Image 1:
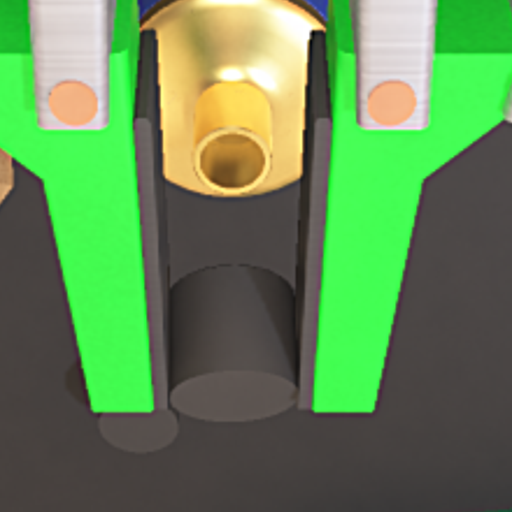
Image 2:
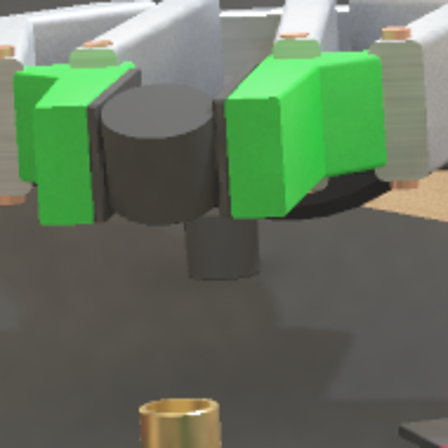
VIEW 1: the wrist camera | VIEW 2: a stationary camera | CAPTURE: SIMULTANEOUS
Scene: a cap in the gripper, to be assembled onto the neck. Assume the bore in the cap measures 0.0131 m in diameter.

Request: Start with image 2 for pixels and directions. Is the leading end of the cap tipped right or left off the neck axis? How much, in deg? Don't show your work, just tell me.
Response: right, 1 degree

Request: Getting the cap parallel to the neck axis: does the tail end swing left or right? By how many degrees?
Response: right, 1 degree

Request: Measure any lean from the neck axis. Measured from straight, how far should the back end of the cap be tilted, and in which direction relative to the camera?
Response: 21°, away from the camera

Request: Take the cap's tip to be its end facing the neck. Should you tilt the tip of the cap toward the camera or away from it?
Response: toward

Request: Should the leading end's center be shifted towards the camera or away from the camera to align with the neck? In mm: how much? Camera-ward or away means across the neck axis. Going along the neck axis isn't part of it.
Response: towards, 1 mm
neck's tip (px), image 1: (232, 161)
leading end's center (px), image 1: (230, 294)
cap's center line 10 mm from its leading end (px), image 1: (233, 368)
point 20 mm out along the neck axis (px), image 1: (232, 255)
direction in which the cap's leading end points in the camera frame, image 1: [-0.03, -0.96, 0.28]
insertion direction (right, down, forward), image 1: [0.00, -0.80, 0.60]
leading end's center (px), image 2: (165, 197)
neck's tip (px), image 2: (178, 406)
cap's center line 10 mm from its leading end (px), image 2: (160, 135)
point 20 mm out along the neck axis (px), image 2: (169, 265)
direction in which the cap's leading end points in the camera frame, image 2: [0.10, 0.88, 0.47]
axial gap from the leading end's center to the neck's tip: 29 mm
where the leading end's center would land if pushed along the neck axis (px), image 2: (178, 403)
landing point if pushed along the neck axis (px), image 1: (230, 153)

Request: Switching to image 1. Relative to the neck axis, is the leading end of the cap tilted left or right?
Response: left
